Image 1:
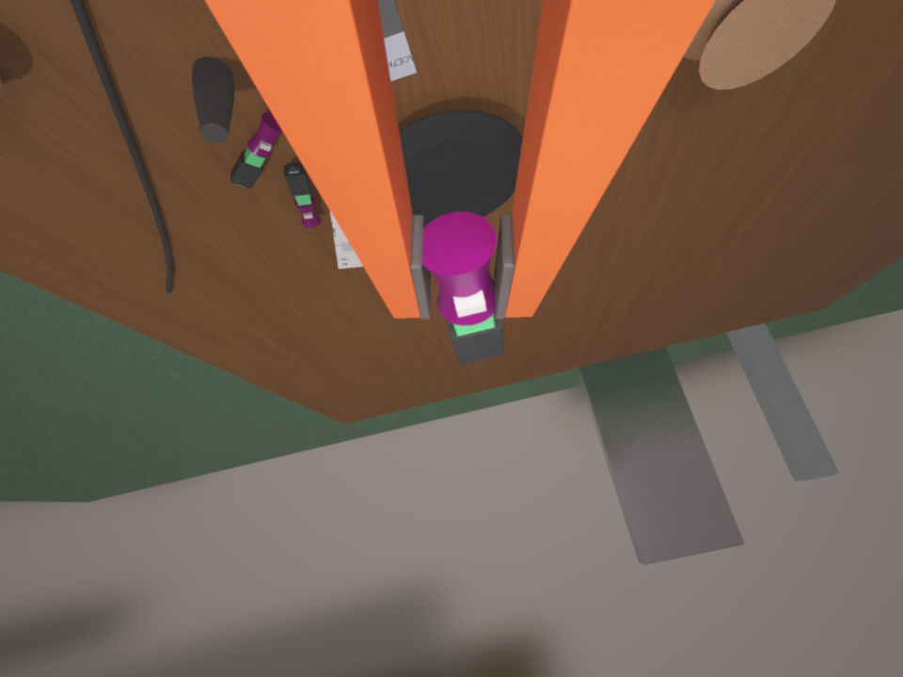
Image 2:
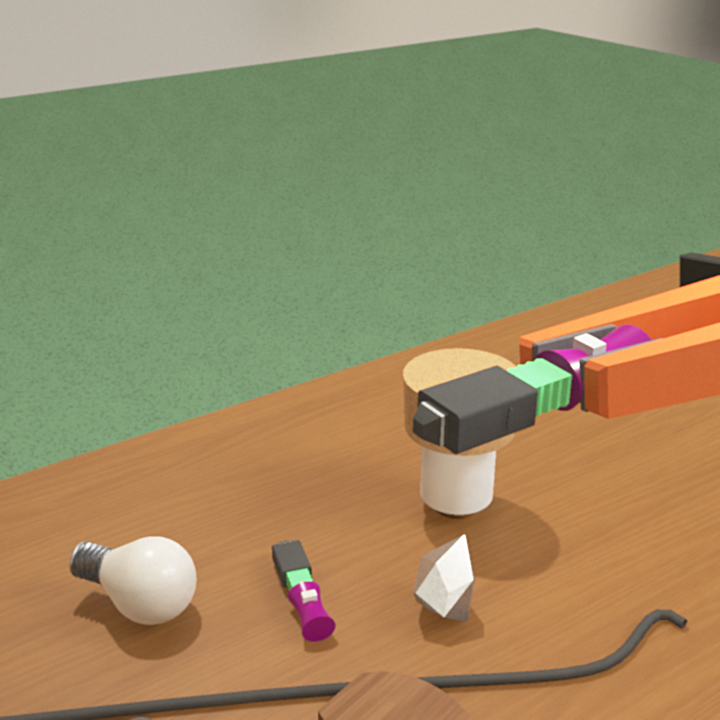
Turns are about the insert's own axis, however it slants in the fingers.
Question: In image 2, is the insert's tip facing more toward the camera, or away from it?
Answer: Toward
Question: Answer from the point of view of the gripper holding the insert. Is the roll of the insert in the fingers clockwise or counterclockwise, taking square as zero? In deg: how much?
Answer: 12° counterclockwise
